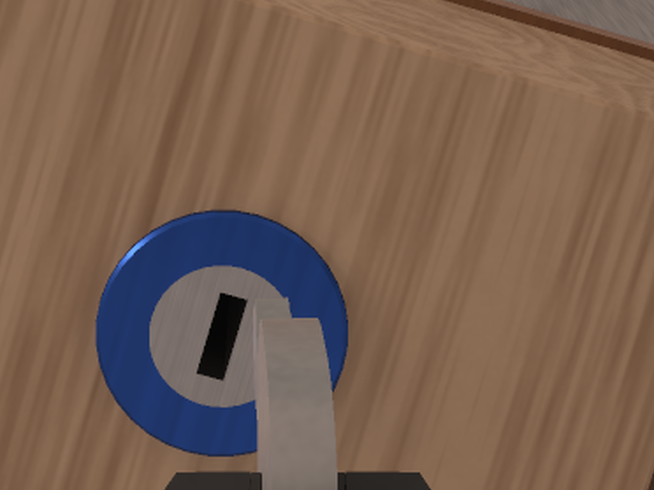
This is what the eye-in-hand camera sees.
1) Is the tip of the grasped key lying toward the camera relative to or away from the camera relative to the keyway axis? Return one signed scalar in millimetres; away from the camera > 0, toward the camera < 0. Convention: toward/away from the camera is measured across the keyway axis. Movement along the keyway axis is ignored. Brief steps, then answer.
Tip at (268, 325), keyway at (221, 336)
Gap along the axis ≈ 34.8 mm
Pushed straight in, it lands at (268, 211)
Its miss has a component of 127.0 px toward the camera
Scale that way ≈ 10.04 px/mm
Offset = 127.0 / 10.04 = 12.6 mm
Answer: -12.6
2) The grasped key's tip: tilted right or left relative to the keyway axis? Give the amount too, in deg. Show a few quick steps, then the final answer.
Tip at (268, 325)
30 mm back along its center line: (288, 484)
If it were straight, that would be at (268, 477)
The difference has a component of 19.8 px right
At about 16.03 px/mm, that's 19.8 / 16.03 = 1.2 mm
Its tail end leans asin(1.2 / 30) = 2° that way, so its tip points left
Answer: left, 2°
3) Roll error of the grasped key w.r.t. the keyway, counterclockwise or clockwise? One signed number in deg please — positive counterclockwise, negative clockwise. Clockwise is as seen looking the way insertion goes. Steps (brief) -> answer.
Across its tip, its midline runs from (253, 325) to (284, 324)
Matched to the keyway, that would run from (253, 321) to (284, 329)
So it's rolled about 17° counterclockwise
Answer: 17
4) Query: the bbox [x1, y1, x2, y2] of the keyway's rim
[196, 292, 247, 380]
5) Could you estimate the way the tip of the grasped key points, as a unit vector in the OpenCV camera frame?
[-0.06, -0.12, 0.99]
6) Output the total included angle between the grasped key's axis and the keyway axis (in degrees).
2°
